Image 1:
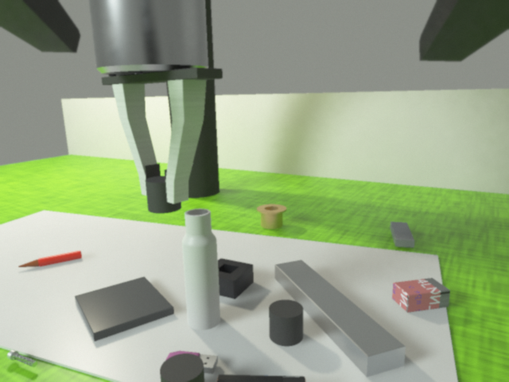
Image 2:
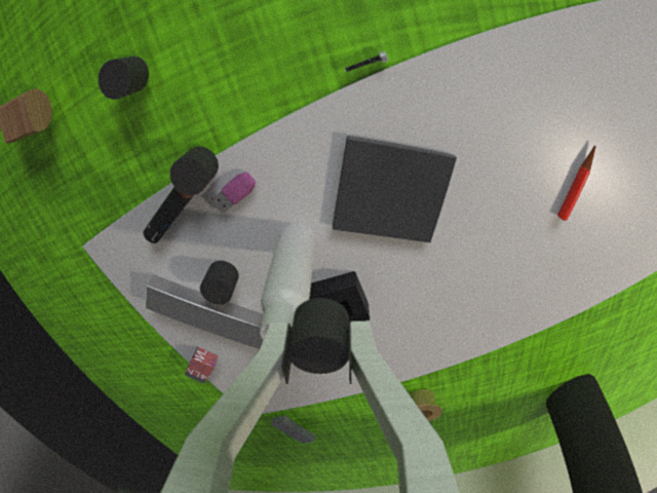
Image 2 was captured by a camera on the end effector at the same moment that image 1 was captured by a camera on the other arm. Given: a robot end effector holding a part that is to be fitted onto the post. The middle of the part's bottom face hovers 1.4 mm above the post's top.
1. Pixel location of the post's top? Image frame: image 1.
(197, 212)
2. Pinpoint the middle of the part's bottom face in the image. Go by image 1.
(164, 208)
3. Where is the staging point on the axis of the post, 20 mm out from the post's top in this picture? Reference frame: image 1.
(196, 185)
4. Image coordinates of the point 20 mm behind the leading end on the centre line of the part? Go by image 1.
(162, 182)
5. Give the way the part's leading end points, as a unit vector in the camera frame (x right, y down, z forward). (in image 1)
[0.03, 0.97, 0.24]
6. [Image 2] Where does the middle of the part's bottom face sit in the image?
(320, 317)
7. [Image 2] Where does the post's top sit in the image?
(278, 335)
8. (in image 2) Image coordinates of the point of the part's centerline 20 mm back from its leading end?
(318, 351)
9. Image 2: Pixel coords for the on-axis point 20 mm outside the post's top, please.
(272, 368)
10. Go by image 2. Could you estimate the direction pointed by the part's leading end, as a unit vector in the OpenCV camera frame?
[0.05, -0.53, 0.84]
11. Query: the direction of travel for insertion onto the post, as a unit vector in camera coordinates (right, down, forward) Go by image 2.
[0.05, -0.53, 0.84]
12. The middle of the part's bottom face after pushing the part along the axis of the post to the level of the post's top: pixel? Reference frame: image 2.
(321, 315)
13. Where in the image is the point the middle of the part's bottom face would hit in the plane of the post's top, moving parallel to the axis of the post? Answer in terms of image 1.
(165, 210)
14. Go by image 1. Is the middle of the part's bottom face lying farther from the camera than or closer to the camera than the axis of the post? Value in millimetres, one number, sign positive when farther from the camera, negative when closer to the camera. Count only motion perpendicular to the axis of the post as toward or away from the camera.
+10
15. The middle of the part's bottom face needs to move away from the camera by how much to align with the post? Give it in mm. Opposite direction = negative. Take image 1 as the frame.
-10
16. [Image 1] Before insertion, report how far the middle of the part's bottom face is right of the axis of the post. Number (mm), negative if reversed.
-23
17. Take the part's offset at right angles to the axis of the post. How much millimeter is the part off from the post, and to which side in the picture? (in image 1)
23 mm to the left
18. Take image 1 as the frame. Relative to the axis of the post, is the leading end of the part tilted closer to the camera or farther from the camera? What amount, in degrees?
0°
